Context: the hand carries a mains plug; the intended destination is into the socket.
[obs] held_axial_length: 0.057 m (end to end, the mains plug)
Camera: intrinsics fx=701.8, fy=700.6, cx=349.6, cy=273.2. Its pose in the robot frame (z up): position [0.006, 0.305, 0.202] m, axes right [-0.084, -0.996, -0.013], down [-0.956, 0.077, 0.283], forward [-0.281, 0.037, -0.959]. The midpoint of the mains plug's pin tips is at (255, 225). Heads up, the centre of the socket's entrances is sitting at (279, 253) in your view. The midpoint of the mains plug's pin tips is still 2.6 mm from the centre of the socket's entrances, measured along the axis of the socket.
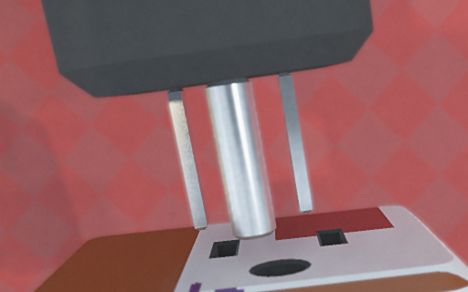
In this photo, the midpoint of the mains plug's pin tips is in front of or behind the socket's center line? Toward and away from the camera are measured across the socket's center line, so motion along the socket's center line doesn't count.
Behind

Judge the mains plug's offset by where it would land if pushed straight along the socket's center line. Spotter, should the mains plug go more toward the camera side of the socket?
Yes

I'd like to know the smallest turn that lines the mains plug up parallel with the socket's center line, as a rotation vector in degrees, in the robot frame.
[0, -1, -3]

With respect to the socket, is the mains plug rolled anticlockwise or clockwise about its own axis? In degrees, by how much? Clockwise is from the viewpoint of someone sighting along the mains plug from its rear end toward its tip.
2° anticlockwise

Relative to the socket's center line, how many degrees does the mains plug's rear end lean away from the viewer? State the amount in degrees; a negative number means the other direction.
1

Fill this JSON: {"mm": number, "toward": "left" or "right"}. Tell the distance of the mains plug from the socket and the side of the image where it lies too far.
{"mm": 2.4, "toward": "left"}

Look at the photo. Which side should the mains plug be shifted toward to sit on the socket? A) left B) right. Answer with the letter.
B

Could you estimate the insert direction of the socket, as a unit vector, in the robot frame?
[-1.00, 0.00, -0.01]

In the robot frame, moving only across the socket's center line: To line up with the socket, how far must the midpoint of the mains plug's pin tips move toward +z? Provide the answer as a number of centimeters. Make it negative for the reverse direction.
0.40

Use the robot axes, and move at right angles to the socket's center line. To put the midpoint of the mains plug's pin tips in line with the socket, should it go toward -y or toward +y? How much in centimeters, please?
0.30 cm -y

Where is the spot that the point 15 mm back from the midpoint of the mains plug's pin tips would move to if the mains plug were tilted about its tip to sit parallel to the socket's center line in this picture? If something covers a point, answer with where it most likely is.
(238, 93)

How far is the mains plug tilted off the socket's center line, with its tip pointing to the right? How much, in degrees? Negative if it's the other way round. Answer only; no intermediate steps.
3

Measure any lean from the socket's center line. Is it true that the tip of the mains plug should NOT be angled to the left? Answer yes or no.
no

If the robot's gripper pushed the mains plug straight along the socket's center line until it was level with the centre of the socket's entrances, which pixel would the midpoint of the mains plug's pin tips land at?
(257, 246)

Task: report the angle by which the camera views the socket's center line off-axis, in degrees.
75

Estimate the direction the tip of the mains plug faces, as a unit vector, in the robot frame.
[-1.00, -0.05, 0.00]

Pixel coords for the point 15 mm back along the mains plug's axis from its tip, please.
(231, 94)
